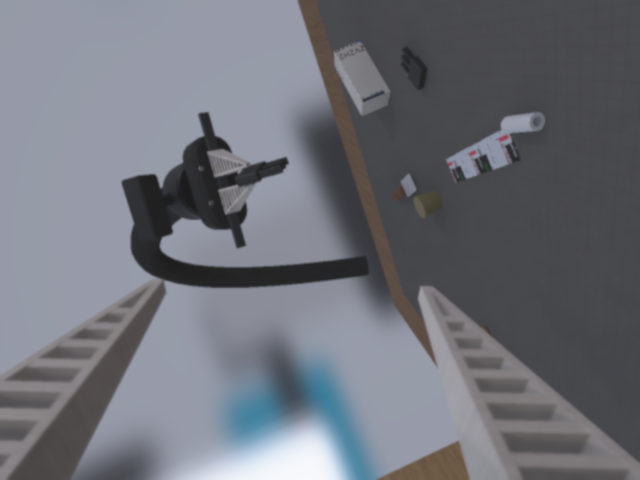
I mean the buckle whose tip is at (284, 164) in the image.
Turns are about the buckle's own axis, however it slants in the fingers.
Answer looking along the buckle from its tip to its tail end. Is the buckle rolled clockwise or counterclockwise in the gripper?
counterclockwise
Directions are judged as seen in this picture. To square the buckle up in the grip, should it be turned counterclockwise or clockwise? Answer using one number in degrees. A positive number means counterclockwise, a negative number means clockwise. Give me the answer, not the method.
-19
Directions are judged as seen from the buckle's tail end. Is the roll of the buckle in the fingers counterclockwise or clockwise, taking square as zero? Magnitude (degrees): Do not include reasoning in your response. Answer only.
19° clockwise
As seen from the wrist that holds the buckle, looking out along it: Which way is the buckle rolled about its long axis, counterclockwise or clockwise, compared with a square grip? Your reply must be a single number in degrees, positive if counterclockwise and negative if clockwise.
-19
